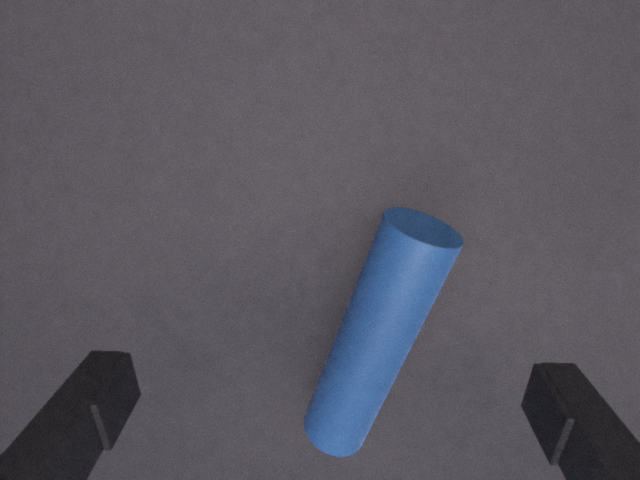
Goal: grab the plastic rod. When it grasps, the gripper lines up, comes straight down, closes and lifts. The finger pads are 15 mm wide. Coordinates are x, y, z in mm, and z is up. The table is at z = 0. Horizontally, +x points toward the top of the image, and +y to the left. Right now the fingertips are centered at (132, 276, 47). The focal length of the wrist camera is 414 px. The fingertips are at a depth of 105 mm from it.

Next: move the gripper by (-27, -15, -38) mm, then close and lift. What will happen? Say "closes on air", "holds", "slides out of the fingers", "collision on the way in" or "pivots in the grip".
holds

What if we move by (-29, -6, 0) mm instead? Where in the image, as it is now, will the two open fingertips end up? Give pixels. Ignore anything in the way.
(178, 449) and (525, 460)

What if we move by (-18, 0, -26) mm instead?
(181, 355) and (480, 363)

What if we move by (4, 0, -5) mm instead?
(142, 348) and (520, 358)
